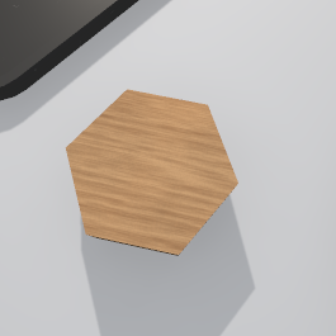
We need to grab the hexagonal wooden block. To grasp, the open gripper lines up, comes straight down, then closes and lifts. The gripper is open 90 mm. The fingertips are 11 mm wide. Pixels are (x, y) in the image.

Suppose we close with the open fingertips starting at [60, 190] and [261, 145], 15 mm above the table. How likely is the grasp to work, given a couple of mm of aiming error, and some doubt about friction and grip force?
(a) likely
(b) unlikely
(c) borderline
a
